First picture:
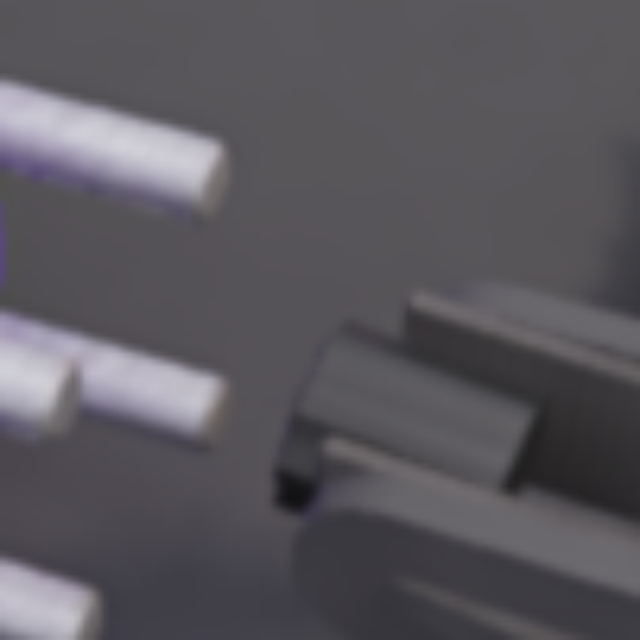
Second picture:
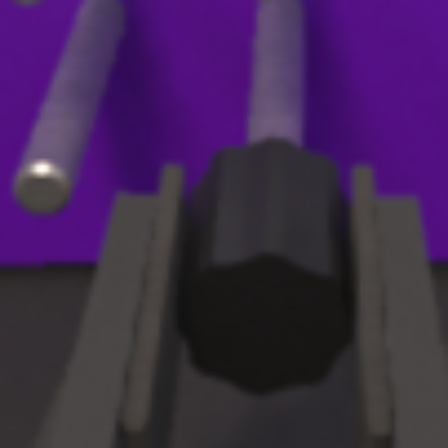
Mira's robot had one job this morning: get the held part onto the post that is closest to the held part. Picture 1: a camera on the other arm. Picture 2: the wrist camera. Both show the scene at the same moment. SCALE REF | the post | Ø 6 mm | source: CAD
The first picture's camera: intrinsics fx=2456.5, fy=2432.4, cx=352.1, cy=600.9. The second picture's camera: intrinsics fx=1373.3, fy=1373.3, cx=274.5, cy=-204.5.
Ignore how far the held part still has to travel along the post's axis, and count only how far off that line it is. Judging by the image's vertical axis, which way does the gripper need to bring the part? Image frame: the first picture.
Down

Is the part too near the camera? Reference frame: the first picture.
Yes

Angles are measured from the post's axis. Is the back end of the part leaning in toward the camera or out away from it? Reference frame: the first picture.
away

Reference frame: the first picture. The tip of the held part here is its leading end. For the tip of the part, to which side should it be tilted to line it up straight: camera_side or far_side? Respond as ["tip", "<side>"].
["tip", "far_side"]

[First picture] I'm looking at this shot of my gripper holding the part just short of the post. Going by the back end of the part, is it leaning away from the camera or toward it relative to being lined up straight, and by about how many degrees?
Away from the camera, 4.2°

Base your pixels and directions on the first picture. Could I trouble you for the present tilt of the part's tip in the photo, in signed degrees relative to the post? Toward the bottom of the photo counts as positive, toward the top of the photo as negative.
-4.4°
